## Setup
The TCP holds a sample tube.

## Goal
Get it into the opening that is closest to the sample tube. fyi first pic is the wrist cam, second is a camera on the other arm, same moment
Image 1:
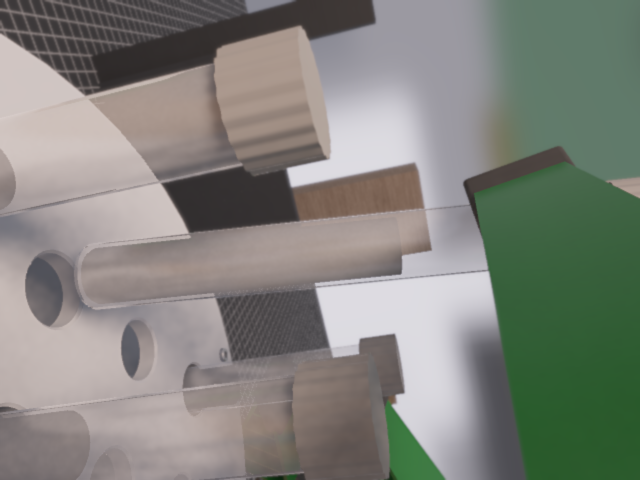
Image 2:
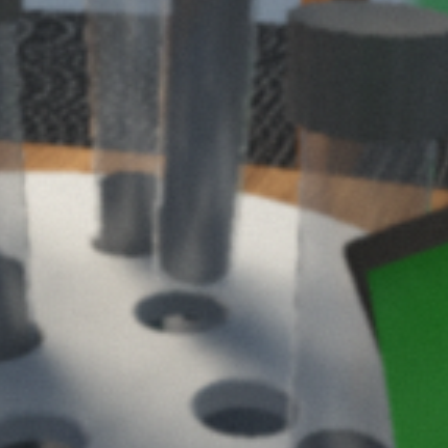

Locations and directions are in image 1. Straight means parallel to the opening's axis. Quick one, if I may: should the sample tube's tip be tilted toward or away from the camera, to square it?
Away

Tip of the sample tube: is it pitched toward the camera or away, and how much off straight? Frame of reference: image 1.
Toward, 7°

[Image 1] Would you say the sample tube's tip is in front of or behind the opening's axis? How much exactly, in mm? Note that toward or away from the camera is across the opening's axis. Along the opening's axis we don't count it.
Behind, 1 mm

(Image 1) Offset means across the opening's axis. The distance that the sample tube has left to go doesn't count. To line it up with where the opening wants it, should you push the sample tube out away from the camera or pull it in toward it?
Pull in
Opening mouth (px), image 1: (57, 289)
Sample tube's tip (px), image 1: (91, 276)
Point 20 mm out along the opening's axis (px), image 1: (146, 273)
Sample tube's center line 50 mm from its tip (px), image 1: (336, 251)
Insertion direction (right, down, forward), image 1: [-0.97, 0.17, 0.18]
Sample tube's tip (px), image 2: (193, 272)
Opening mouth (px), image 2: (181, 311)
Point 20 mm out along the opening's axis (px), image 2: (181, 198)
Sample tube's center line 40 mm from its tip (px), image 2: (208, 42)
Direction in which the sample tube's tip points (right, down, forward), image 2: [0.02, 0.76, 0.65]
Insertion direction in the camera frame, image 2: [0.06, 0.84, 0.54]
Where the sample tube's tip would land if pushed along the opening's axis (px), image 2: (193, 310)
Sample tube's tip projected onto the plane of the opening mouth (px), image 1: (61, 282)

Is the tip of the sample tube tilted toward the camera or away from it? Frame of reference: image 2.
away

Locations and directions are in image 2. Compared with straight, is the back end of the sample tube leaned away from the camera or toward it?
Toward the camera

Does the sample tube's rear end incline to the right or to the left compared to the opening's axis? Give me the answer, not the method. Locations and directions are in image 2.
Right

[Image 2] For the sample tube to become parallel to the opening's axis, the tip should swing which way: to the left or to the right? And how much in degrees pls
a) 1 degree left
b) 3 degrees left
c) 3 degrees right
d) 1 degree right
c
